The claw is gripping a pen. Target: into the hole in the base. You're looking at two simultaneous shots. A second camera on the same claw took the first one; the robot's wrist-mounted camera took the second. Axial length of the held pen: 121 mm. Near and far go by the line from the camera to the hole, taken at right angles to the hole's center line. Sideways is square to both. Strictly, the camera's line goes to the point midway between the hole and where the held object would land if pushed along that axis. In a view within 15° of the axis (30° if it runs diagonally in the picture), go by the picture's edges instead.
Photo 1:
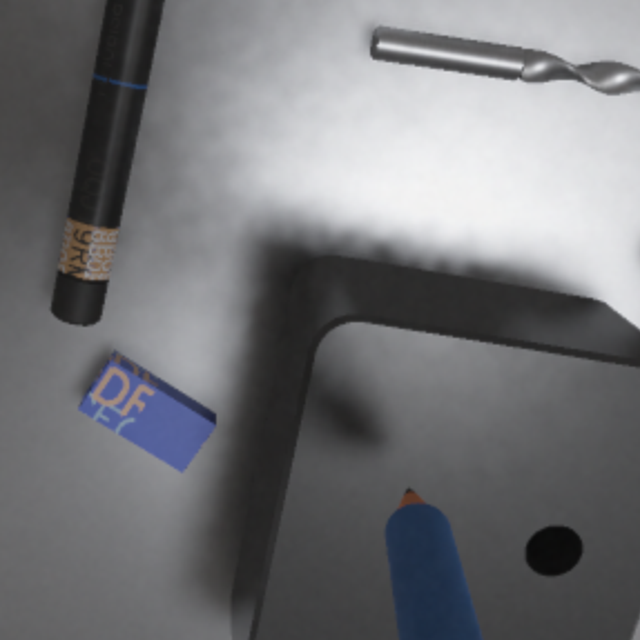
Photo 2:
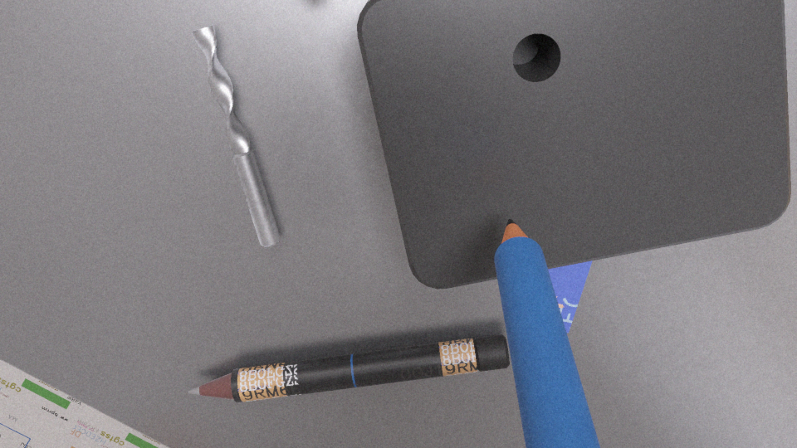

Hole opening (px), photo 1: (553, 551)
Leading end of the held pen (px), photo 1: (409, 490)
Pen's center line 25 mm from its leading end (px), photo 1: (421, 551)
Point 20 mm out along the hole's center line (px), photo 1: (587, 606)
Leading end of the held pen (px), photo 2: (510, 220)
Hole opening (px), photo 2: (536, 58)
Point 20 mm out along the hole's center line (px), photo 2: (552, 71)
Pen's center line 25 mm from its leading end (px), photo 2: (522, 274)
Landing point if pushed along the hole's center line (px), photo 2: (503, 203)
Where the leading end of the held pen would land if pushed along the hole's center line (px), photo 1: (397, 461)

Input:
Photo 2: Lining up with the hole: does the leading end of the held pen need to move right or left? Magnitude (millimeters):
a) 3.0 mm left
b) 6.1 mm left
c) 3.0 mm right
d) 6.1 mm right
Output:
d

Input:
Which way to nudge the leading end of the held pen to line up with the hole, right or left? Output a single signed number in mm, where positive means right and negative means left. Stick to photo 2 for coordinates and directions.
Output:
6.1

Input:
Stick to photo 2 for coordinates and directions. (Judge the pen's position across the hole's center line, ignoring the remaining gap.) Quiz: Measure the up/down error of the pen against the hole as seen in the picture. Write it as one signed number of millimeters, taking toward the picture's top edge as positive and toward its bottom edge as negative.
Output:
-35.8 mm

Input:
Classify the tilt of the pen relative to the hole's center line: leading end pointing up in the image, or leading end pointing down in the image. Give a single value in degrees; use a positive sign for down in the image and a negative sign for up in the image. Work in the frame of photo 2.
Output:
-6

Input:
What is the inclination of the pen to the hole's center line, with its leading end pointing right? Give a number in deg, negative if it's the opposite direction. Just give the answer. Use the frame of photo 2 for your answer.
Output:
1
